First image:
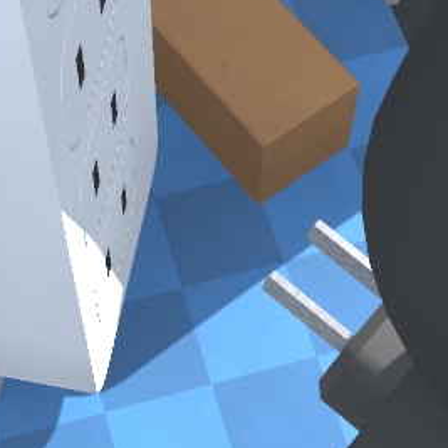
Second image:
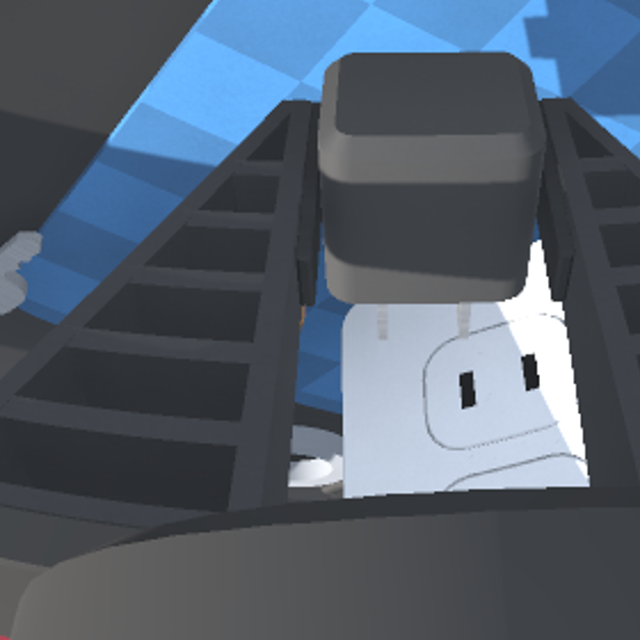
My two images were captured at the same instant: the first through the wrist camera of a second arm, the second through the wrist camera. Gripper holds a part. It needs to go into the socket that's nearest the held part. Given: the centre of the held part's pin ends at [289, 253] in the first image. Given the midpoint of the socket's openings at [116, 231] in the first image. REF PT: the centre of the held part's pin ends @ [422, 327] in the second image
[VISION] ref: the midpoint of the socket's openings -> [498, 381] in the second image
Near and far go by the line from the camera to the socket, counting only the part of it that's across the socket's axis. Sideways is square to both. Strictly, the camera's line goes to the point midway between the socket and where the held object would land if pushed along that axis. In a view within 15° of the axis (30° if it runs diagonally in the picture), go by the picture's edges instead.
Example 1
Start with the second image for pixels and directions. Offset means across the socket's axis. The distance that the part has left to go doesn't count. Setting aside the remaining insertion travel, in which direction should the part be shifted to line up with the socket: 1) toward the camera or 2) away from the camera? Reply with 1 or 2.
2

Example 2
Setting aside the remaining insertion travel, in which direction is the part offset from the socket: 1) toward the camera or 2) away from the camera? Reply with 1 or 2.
1

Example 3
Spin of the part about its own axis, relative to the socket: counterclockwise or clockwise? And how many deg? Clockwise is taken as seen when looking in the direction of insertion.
0°

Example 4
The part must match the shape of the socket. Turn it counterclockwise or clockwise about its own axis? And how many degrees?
0°

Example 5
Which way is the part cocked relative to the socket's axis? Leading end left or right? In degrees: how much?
Left, 28°

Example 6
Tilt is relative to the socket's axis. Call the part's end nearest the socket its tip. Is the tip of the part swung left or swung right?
It's swung left.
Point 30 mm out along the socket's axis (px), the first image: [285, 260]
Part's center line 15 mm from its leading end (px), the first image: [358, 309]
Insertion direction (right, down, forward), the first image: [-0.98, -0.17, 0.12]
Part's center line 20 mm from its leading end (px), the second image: [425, 246]
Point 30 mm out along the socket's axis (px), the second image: [426, 318]
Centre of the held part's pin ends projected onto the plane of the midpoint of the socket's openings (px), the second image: [496, 389]
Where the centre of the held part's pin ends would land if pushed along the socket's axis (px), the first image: [116, 223]

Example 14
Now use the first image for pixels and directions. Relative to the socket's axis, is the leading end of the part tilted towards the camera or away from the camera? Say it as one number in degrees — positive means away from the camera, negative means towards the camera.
5

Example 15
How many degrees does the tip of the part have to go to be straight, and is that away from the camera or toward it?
5°, toward the camera

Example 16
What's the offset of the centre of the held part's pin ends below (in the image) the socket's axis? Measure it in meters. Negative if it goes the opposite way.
-0.0013
